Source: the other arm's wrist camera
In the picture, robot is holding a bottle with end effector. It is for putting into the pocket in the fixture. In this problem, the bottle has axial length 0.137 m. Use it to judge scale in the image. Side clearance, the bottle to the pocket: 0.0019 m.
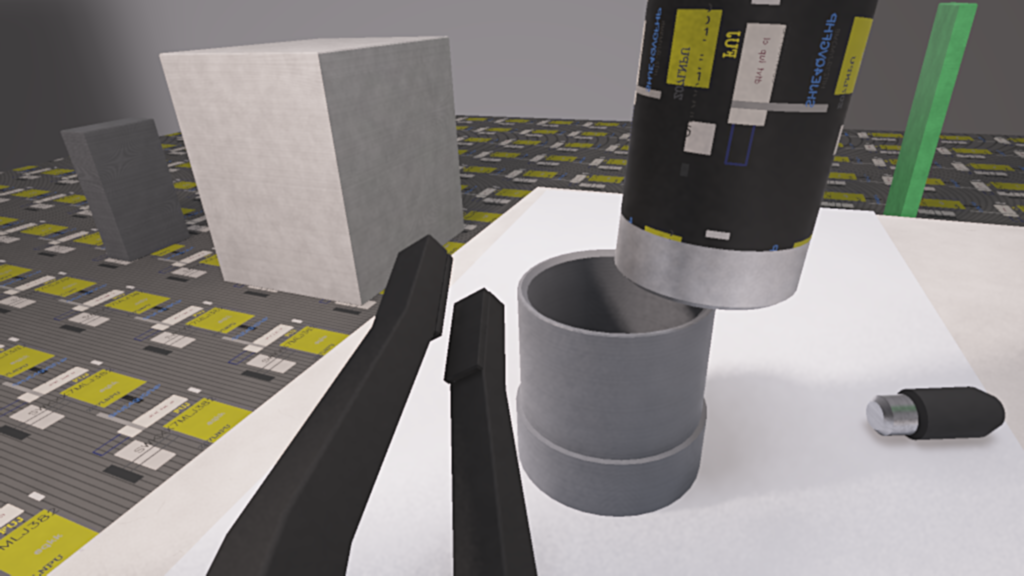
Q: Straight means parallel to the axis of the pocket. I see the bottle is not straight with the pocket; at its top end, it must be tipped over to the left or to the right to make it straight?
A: It must be tipped to the left.
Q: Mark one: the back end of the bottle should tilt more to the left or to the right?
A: left
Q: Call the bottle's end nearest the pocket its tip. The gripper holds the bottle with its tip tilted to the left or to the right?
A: The tip is tilted to the left.
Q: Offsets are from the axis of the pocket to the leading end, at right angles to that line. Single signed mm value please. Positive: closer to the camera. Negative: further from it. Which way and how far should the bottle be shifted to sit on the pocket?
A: -1.4
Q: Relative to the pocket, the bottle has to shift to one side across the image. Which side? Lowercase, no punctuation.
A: left
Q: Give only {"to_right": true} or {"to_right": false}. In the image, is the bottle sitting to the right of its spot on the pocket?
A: {"to_right": true}
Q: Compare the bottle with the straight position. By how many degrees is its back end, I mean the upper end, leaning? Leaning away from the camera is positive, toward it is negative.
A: +3°
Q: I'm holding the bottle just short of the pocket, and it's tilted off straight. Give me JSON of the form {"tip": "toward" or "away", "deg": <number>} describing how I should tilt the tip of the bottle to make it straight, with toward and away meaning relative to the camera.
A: {"tip": "away", "deg": 3}
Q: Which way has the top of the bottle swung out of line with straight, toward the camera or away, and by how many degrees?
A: Away from the camera, 3°
